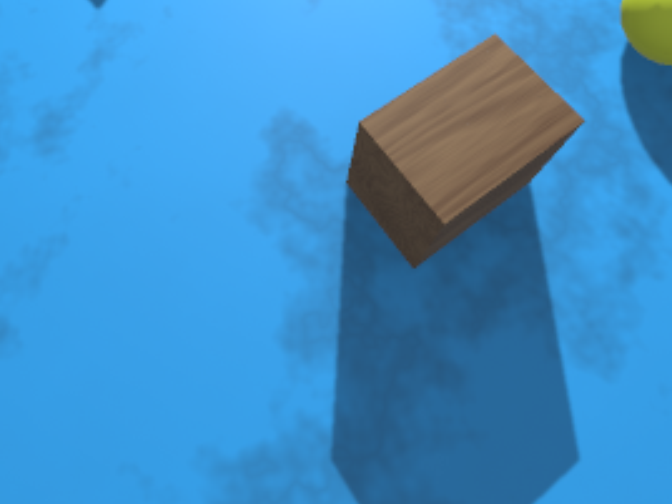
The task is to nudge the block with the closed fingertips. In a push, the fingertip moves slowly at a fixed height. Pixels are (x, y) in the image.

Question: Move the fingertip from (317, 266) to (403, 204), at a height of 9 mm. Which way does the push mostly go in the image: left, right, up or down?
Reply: right

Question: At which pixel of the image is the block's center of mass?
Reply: (453, 154)

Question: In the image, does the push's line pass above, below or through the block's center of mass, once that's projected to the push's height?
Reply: Through it

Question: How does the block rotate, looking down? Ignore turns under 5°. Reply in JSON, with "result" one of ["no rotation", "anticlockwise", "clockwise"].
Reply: {"result": "no rotation"}
